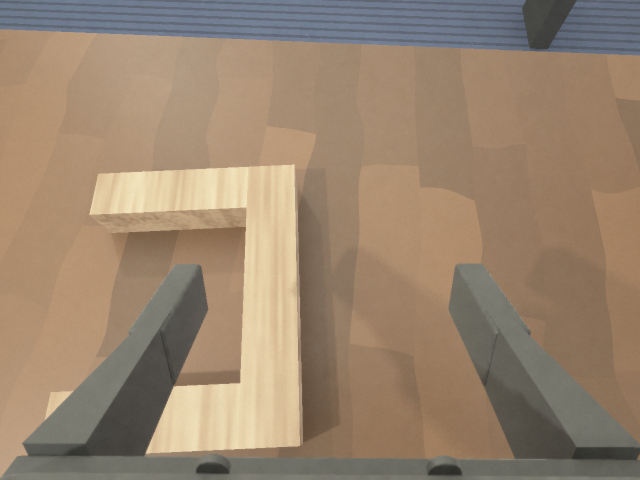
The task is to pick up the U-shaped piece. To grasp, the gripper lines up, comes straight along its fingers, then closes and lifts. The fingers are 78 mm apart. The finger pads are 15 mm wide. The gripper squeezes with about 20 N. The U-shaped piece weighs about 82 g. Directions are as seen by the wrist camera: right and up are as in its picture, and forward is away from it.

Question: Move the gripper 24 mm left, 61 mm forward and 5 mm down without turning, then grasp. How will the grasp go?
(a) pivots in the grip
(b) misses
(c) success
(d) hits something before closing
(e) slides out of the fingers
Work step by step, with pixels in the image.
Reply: Open fingertips: (191, 282) and (356, 282)
Their height above the table: 11 mm
Way in: clear.
The fingers overlap it by 25 mm from their tips.
Width at the pads: 24 mm
Once gripped, the pads press on it head-on.
Weight: about 82 g
Center of mass: (215, 295)
The pads can hold that.
Answer: c

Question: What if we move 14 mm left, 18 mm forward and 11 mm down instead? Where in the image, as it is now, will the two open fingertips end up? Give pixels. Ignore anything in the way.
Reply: (180, 311) and (394, 311)

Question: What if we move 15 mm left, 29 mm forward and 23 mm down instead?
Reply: (189, 338) and (388, 338)

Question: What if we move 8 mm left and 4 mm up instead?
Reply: (181, 276) and (426, 276)
